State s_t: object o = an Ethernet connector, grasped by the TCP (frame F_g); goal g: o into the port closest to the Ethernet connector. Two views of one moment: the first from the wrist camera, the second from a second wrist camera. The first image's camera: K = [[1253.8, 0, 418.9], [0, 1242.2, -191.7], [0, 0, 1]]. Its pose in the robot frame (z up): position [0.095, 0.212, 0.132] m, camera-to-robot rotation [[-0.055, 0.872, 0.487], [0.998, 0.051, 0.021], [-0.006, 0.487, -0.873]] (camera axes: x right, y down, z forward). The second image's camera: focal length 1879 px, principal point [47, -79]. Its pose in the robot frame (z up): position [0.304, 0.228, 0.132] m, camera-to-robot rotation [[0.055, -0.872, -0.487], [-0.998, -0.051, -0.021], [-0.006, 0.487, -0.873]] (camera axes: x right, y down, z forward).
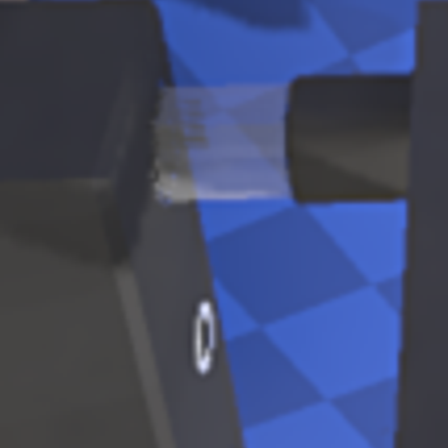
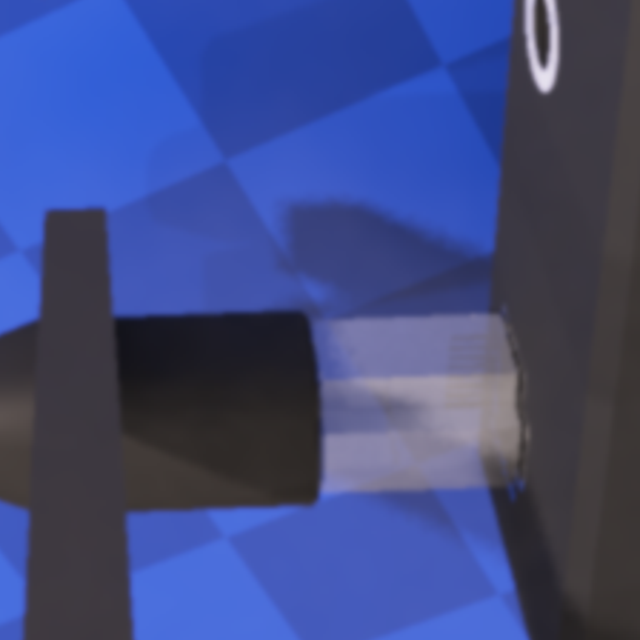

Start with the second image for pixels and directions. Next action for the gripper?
It's lined up and straight, so slide it straight in.
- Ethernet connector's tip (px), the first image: [166, 144]
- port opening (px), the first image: [164, 144]
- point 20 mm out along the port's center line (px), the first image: [334, 138]
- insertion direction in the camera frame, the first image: [-1.00, 0.04, 0.03]
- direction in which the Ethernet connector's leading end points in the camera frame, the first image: [-1.00, 0.04, 0.03]
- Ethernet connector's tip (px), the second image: [506, 400]
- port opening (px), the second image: [508, 402]
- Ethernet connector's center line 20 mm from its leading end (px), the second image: [248, 409]
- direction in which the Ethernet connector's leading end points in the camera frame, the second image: [1.00, -0.04, -0.03]
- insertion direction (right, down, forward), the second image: [1.00, -0.04, -0.03]
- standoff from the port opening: 0 mm
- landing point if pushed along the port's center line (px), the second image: [508, 400]
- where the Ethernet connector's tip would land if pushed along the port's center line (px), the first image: [164, 144]
